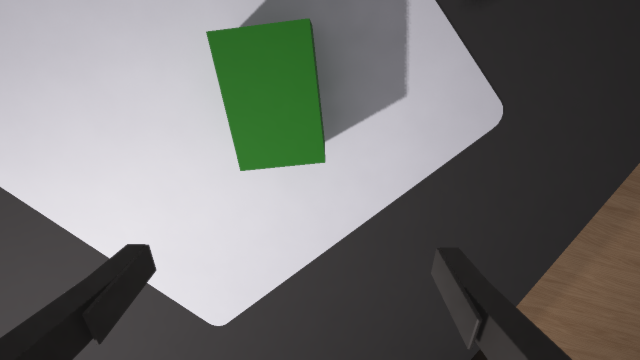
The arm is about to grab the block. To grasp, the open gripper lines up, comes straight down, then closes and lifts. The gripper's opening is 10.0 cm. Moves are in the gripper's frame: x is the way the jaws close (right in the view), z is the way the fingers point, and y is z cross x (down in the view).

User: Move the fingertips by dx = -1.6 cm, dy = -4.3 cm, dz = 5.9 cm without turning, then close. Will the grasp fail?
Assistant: Yes.

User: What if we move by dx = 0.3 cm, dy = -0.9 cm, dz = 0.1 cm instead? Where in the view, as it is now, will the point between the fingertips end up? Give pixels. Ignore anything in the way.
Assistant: (300, 237)

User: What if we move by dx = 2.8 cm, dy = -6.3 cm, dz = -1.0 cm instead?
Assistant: (400, 73)
